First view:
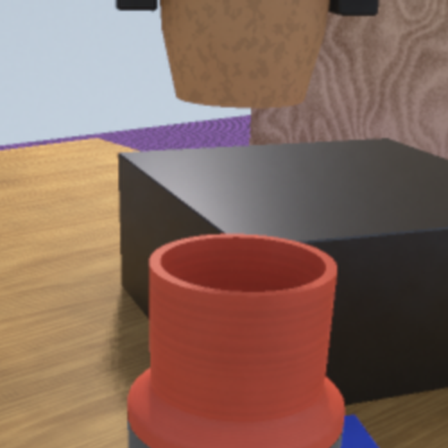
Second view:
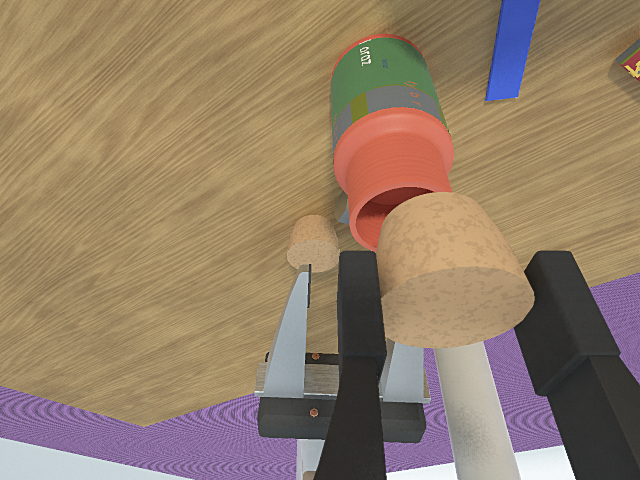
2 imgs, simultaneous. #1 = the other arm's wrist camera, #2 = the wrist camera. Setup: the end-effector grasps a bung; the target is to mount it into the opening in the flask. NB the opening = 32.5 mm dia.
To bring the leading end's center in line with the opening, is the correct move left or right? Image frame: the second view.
Left
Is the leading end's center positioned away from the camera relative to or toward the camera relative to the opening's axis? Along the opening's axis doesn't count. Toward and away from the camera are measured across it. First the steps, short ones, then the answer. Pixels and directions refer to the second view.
The second view: leading end at (431, 229), opening at (402, 221)
The first view: leading end at (239, 97), opening at (242, 262)
Let g be the gap along the axis, d the offset away from the second view's camera, and s the offset to the right in the second view
s ≈ 7.8 mm
In the second view it looks 3.3 mm out along the axis: 0.74 g + 0.67 d - 0.02 s = 3.3
In the first view it looks 33.2 mm out along the axis: 0.95 g - 0.3 d + 0.13 s = 33.2
Solving: g = 26.3 mm, d = -23.9 mm
=> Toward
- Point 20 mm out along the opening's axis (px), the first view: (248, 156)
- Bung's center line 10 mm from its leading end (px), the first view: (242, 44)
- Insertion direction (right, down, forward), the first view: [-0.02, 0.86, 0.50]
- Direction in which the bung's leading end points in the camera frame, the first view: [-0.02, 0.86, 0.50]
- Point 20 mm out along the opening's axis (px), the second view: (410, 268)
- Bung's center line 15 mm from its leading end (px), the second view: (442, 277)
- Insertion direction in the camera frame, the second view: [0.00, -0.76, 0.65]
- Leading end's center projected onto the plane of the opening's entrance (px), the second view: (416, 163)
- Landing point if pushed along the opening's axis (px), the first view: (234, 224)
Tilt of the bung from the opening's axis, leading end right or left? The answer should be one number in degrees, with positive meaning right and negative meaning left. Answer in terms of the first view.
0
